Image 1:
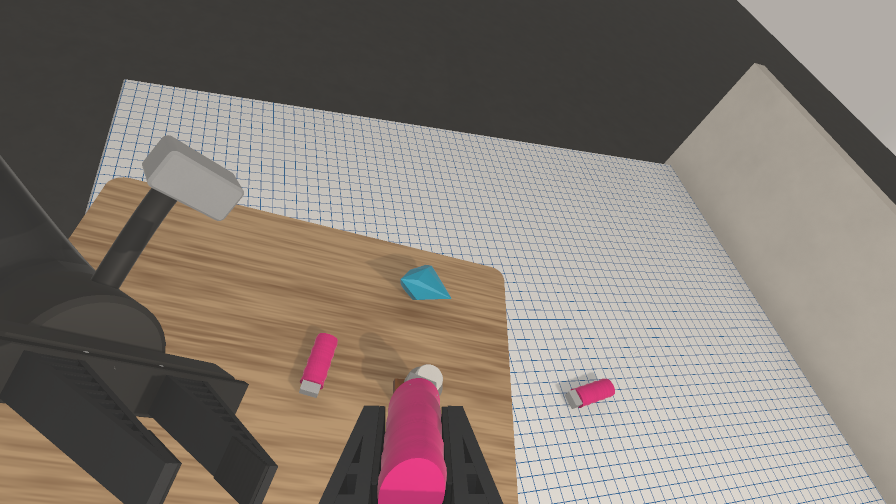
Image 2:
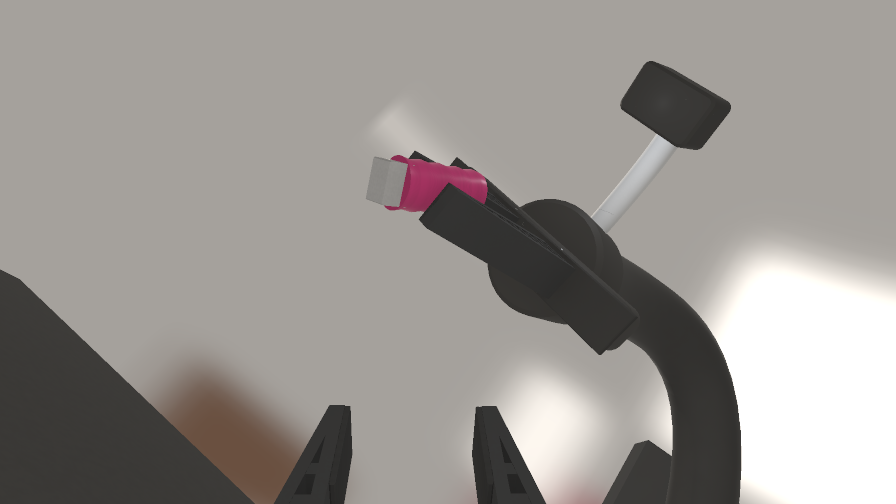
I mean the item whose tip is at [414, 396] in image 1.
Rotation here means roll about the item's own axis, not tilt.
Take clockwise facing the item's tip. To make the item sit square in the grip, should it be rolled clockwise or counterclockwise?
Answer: Clockwise
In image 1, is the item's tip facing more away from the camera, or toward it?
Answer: Away
